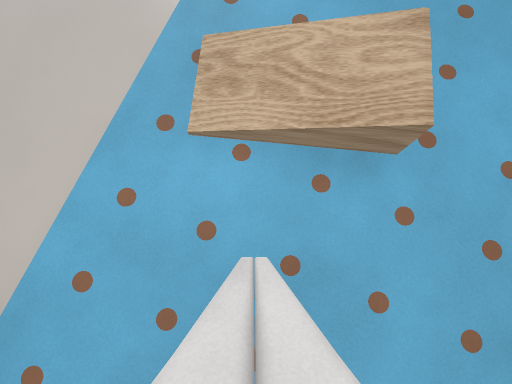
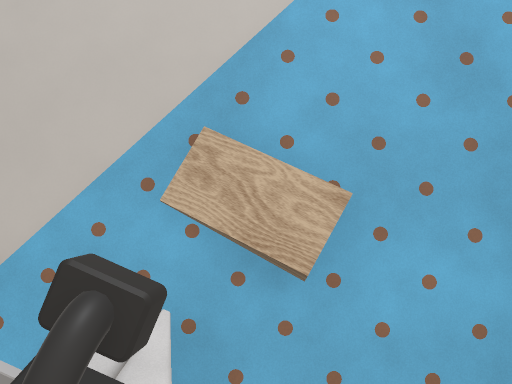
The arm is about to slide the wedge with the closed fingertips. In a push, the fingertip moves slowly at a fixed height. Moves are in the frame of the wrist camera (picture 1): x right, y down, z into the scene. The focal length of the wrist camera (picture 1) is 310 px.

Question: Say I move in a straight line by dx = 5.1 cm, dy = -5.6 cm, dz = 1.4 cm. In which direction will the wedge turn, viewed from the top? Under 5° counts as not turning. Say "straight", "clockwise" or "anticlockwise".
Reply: anticlockwise

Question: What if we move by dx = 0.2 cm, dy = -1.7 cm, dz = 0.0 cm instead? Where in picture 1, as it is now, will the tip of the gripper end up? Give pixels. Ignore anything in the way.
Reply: (261, 225)
